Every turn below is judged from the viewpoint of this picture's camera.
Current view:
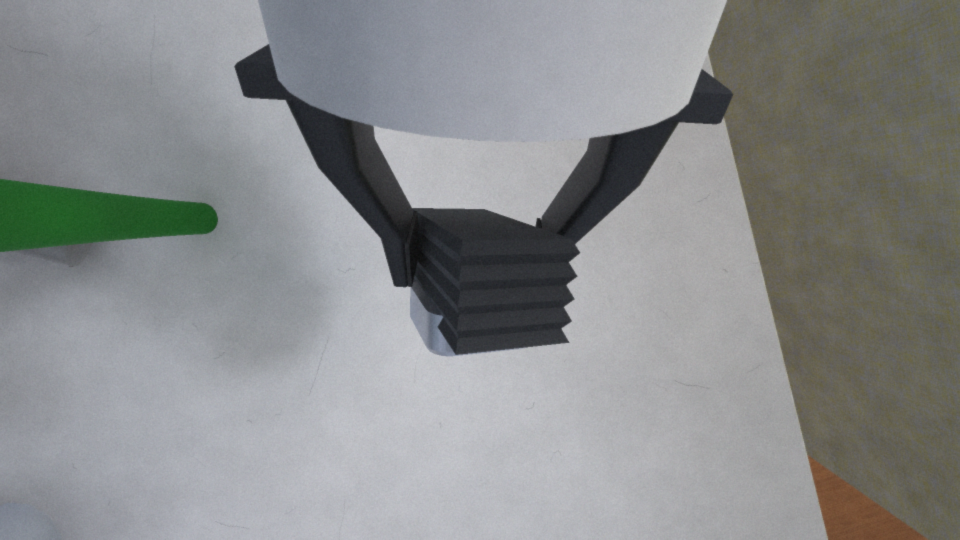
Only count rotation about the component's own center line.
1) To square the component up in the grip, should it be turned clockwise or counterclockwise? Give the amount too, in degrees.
Clockwise, 20.0 degrees
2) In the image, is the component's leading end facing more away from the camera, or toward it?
Away
